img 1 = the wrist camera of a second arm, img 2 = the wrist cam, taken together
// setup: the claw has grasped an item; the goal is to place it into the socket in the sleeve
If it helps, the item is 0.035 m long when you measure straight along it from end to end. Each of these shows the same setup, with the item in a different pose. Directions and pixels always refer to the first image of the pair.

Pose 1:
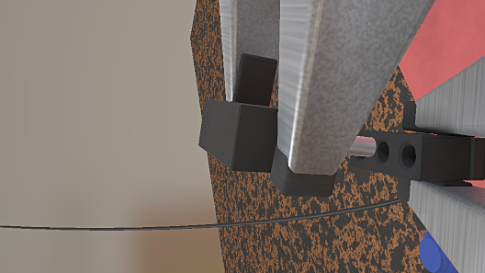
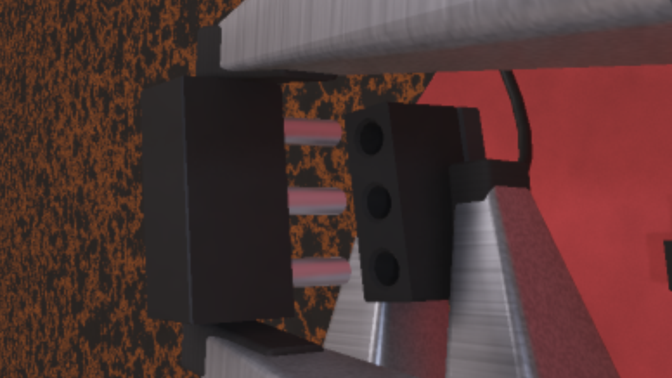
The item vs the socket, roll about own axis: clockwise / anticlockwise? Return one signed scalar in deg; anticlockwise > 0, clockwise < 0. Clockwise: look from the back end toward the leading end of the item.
-3
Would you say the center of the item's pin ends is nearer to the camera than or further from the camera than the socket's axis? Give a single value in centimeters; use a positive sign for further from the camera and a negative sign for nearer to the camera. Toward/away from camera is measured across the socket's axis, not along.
-0.02
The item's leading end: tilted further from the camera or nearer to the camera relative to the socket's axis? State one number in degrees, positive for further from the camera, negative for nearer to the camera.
0
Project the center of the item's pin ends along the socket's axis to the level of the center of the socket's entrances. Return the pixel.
[382, 142]
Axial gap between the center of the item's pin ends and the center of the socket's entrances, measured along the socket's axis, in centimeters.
1.13 cm

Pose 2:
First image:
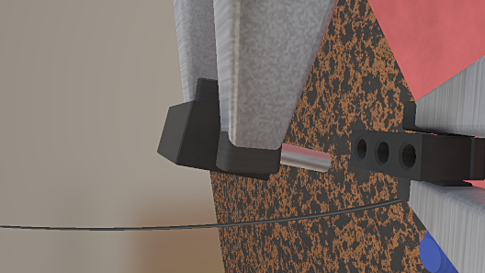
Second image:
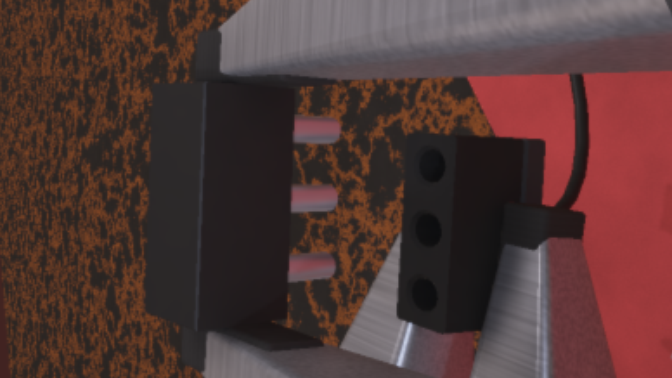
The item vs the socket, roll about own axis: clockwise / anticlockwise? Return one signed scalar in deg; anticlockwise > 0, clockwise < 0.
1
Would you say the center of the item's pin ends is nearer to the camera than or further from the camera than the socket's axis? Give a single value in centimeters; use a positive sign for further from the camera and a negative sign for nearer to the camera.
0.59
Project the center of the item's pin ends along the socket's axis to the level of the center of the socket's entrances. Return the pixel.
[370, 160]
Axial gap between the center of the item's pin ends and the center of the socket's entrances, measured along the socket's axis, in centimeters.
2.05 cm

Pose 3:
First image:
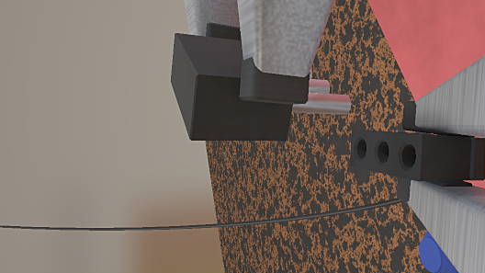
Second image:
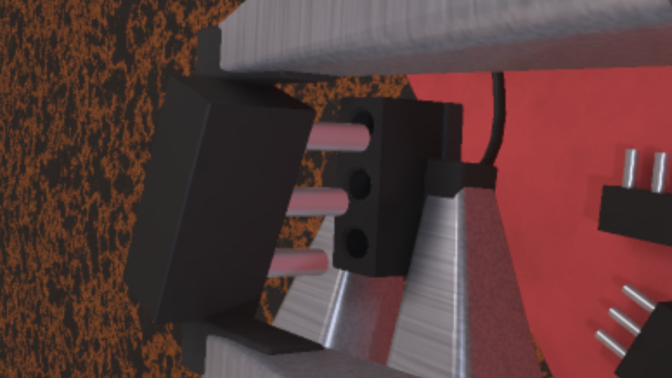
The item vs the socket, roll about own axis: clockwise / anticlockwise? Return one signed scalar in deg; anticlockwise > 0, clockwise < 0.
-21
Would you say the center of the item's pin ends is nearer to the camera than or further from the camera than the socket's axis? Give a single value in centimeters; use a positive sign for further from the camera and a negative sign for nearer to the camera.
-0.16
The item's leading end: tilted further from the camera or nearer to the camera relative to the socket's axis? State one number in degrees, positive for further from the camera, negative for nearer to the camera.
0
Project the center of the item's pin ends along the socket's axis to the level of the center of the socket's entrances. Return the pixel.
[388, 95]
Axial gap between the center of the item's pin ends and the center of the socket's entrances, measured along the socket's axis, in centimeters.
1.98 cm
